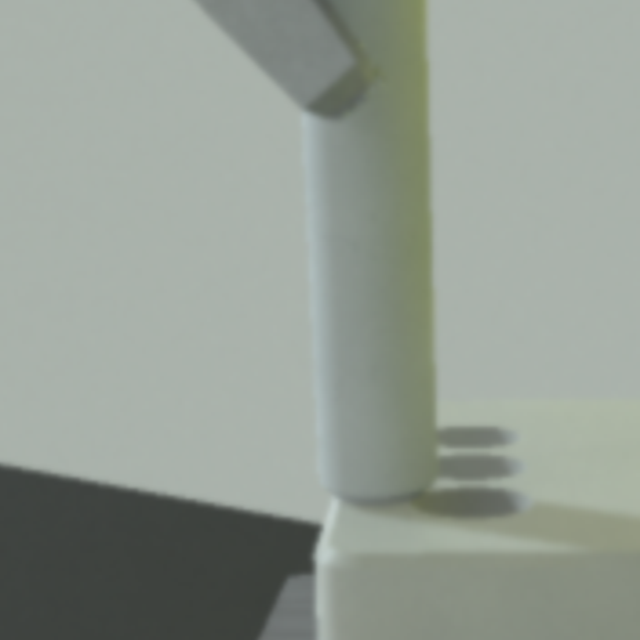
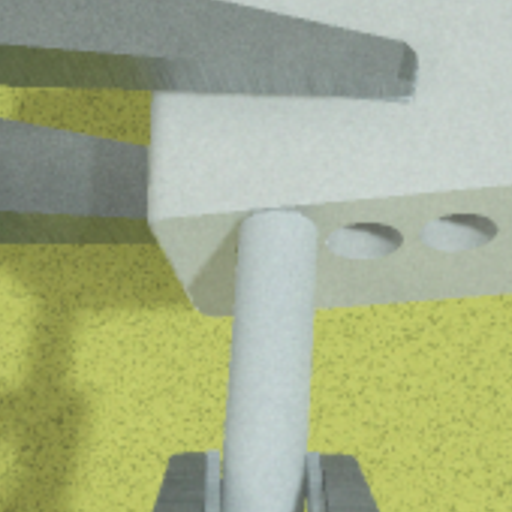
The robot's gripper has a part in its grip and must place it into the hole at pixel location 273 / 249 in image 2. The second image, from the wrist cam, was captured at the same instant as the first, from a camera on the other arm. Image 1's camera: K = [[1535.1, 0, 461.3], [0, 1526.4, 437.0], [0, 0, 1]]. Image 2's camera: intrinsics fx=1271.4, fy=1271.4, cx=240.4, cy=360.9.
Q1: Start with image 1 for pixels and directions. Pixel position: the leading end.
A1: (379, 491)

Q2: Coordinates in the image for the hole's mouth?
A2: (472, 502)

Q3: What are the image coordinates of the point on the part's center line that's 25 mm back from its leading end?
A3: (371, 264)

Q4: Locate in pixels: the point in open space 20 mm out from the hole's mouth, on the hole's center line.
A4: (471, 316)

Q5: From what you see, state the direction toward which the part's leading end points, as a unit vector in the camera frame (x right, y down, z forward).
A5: [0.02, 0.96, 0.28]

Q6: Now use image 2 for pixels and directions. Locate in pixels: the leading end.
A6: (279, 222)

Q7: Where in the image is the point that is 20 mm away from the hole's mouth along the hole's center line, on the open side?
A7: (273, 356)

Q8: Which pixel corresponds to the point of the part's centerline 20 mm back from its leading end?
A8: (272, 333)

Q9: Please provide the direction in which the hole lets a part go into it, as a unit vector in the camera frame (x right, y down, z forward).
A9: [0.00, -0.92, 0.39]

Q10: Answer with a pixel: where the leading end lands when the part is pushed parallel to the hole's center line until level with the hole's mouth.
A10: (279, 219)

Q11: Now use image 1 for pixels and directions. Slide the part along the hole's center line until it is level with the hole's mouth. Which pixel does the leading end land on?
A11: (379, 495)

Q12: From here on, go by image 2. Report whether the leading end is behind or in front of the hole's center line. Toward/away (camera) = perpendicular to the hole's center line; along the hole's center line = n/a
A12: In front

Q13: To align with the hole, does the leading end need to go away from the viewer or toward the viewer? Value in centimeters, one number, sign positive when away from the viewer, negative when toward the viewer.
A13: +1.04

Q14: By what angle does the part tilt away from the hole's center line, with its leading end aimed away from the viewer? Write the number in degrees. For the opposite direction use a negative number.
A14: 0.0

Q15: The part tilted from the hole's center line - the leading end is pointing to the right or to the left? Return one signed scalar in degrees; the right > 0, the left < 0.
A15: +3.7

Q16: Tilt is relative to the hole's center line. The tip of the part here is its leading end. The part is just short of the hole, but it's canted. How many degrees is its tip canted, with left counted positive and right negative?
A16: -3.7°

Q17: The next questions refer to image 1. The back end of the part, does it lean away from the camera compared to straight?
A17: No

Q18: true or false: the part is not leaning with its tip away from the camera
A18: false

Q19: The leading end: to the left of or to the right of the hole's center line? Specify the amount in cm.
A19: 1.00 cm left

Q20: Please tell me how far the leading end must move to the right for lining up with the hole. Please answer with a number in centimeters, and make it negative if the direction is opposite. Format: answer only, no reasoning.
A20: +1.00
